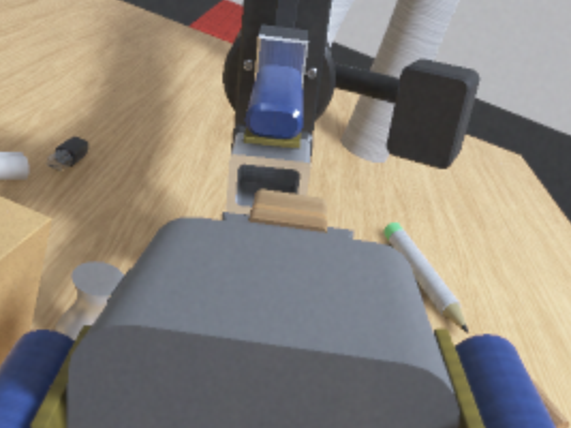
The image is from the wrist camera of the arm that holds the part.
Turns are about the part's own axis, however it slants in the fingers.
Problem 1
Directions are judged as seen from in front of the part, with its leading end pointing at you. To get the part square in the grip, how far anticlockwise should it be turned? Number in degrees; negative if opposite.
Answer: -7
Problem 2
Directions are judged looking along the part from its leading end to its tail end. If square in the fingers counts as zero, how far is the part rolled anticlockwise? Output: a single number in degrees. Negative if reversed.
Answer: 7
